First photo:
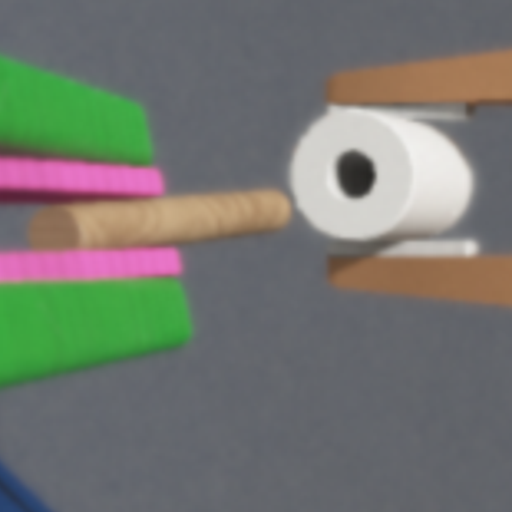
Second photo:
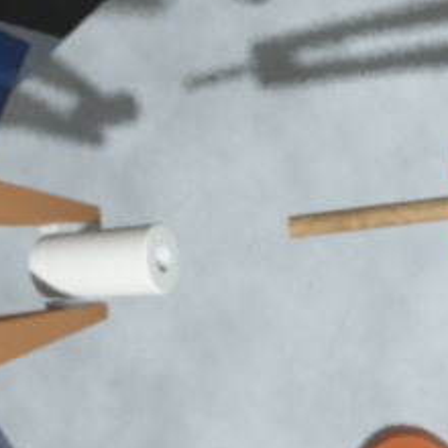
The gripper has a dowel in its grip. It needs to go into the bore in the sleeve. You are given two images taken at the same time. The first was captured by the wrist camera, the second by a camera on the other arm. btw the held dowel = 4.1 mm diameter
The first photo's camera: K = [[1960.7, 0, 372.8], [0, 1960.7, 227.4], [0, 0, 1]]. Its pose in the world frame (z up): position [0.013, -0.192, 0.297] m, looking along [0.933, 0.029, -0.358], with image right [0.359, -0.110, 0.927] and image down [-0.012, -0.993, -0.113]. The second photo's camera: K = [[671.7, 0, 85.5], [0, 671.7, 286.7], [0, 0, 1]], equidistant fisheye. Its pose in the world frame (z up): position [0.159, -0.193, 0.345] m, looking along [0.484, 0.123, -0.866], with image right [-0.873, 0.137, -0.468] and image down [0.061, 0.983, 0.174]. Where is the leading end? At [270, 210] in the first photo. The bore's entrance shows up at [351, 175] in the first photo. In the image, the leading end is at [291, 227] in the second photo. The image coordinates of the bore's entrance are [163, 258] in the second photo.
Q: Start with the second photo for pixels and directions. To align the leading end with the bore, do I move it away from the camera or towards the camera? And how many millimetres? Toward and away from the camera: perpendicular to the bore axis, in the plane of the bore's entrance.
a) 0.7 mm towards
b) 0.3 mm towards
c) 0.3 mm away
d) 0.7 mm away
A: a

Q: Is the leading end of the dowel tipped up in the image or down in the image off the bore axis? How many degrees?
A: down, 2°

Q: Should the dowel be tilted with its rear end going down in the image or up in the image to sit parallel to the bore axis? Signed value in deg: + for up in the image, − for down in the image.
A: -2
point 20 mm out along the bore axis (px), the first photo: [298, 169]
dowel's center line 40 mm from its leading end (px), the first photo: [104, 228]
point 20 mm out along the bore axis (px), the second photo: [256, 251]
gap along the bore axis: 27.1 mm
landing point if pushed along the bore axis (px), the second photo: [163, 238]
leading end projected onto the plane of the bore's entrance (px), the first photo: [345, 213]
